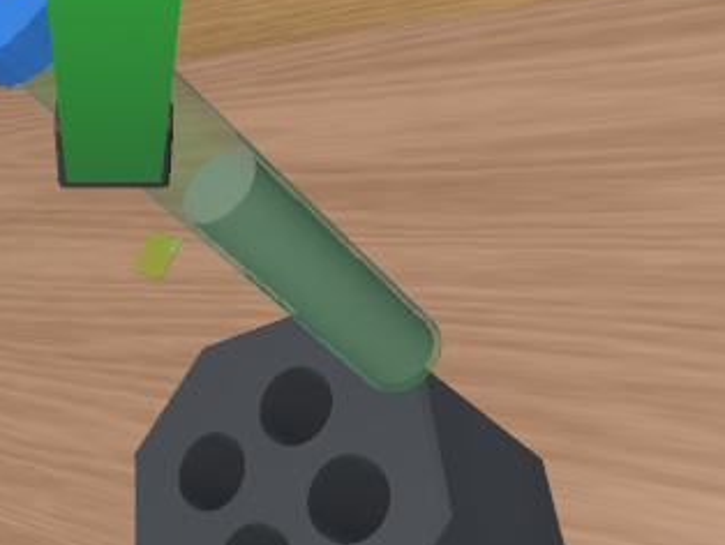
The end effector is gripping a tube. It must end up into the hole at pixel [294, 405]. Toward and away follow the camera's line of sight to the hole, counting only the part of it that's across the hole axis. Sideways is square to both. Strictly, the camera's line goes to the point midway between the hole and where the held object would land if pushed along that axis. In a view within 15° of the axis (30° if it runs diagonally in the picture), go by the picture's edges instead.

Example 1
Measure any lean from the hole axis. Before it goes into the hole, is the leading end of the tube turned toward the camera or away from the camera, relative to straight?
toward
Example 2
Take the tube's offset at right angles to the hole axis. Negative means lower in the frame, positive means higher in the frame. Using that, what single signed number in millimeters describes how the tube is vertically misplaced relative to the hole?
+24 mm
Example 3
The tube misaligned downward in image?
No
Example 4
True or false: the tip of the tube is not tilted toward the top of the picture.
True
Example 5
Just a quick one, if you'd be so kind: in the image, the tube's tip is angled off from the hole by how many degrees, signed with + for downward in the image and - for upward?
+3.5°
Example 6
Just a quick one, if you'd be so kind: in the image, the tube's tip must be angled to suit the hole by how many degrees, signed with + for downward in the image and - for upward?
-3.5°
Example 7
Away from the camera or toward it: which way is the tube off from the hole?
toward
